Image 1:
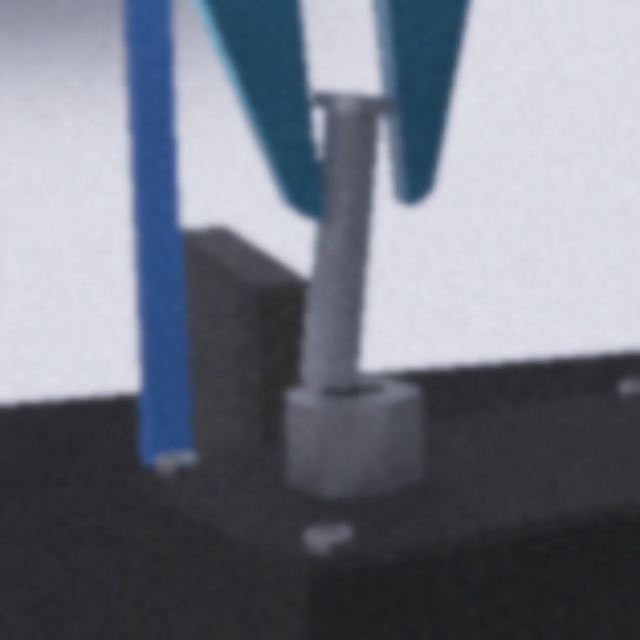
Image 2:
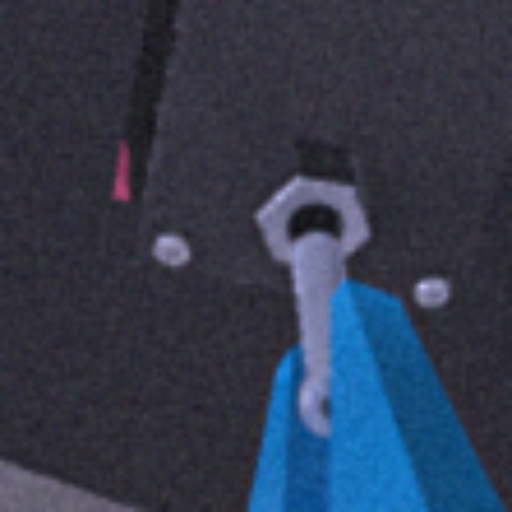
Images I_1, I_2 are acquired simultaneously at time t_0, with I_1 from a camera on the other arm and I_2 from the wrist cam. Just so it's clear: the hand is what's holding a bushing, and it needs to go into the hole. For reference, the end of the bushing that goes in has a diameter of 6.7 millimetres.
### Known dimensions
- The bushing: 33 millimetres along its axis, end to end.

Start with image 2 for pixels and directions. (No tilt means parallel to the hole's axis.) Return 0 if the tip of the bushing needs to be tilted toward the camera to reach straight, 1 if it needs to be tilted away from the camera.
0
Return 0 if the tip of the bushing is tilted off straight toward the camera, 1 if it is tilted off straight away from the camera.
1
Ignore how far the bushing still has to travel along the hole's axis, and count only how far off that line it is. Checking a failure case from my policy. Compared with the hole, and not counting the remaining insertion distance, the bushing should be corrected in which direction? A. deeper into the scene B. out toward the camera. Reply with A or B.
B
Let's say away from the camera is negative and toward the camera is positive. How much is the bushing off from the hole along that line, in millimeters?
-3.4 mm
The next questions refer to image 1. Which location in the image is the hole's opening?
[353, 389]
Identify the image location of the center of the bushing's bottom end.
[330, 381]
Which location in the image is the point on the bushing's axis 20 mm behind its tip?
[345, 206]
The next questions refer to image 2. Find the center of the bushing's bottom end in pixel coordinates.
[316, 254]
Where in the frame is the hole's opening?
[315, 226]
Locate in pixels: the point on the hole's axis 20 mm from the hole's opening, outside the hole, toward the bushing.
[321, 324]
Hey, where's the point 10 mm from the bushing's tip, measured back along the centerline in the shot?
[323, 295]
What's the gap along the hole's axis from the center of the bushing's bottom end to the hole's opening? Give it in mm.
1.6 mm
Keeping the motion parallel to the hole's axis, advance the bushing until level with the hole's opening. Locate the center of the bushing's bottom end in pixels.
[316, 247]
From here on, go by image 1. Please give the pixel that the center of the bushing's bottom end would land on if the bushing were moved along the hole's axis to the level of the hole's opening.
[331, 394]
